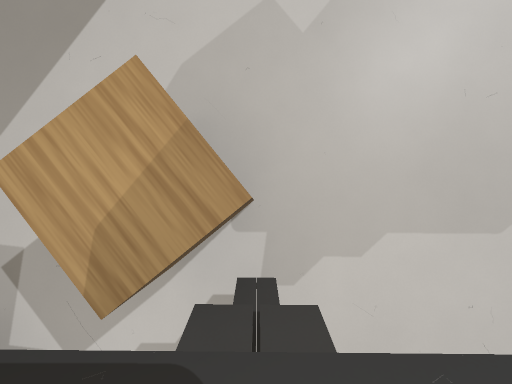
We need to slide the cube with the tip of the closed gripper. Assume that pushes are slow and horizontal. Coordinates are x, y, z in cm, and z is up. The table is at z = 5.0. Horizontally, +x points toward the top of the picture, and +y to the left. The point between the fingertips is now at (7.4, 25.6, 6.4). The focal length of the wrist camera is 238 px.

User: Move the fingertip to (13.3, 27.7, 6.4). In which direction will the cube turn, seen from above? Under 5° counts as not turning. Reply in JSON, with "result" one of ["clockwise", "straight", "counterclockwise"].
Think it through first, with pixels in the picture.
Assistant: The push goes from (256, 299) to (209, 166).
In the picture, it goes mostly up.
The center of mass is at (158, 189). Projected to the push's height, it's at (169, 191).
The push's line passes right of the center of mass.
Pushing up, right of the center of mass, turns it counterclockwise.
Answer: {"result": "counterclockwise"}
